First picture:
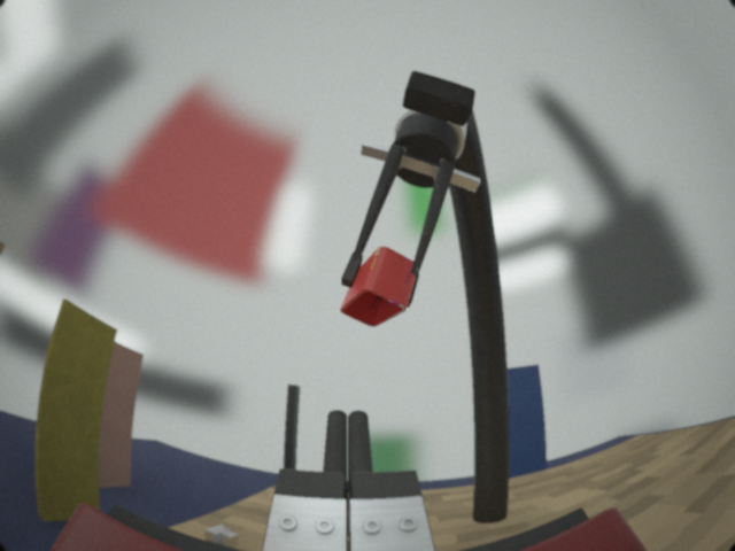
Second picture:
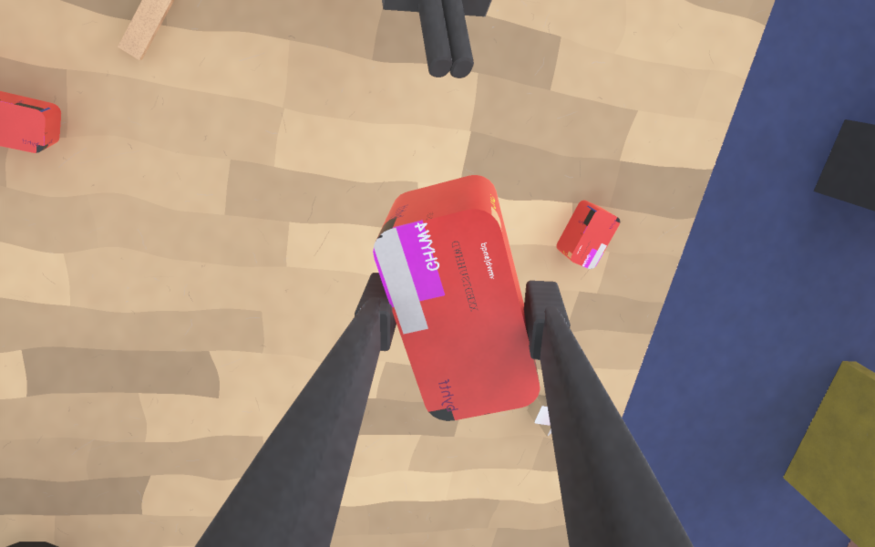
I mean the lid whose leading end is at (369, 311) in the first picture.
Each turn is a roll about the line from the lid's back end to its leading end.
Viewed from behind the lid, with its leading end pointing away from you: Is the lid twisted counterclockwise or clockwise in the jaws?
counterclockwise
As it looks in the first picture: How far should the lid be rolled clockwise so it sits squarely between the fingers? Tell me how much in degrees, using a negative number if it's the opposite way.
-17
